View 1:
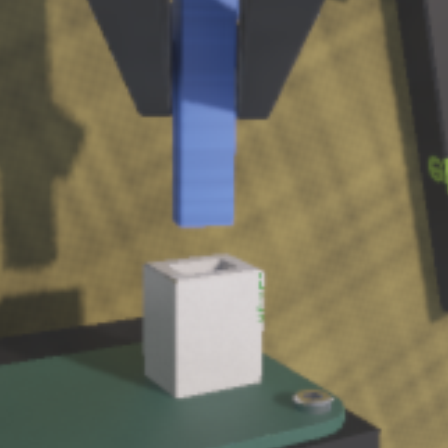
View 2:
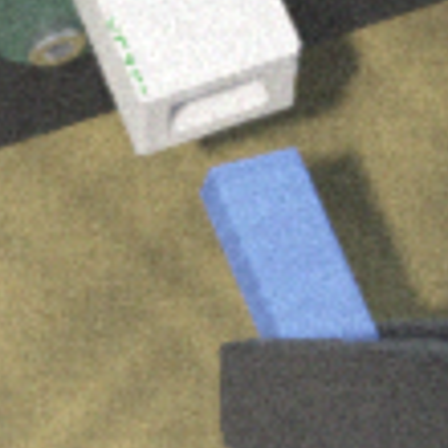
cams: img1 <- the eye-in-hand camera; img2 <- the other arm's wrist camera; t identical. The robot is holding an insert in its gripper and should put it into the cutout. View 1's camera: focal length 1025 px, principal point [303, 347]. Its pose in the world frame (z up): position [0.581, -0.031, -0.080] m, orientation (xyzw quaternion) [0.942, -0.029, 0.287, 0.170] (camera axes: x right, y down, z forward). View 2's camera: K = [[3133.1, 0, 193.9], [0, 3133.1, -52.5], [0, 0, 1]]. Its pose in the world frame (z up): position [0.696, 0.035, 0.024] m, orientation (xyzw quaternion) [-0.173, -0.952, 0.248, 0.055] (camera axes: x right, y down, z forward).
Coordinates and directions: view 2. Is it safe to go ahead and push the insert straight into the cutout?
Not yet. Turn the insert 12.0° counterclockwise, as seen from its back end. Then push it straight in.
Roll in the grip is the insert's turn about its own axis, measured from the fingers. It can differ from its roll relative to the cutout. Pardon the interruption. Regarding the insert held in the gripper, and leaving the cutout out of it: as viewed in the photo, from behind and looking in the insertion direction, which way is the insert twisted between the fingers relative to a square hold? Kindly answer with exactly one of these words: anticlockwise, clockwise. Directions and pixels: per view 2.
anticlockwise
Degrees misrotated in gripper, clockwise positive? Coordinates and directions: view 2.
-16.3°
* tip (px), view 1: [202, 222]
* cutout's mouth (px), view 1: [203, 266]
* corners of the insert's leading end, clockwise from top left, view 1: [171, 220], [224, 217], [233, 224], [180, 227]
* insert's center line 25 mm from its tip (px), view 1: [204, 39]
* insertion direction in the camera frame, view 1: [-0.04, 0.94, 0.34]
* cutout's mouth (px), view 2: [219, 103]
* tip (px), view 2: [248, 171]
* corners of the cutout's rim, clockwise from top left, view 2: [169, 105], [271, 71], [268, 102], [168, 135]
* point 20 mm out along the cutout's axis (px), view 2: [310, 315]
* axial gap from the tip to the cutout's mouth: 6 mm
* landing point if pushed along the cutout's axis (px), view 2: [219, 105]
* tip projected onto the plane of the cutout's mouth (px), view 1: [202, 265]
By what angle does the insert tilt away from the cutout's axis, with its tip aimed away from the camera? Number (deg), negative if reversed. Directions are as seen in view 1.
0.0
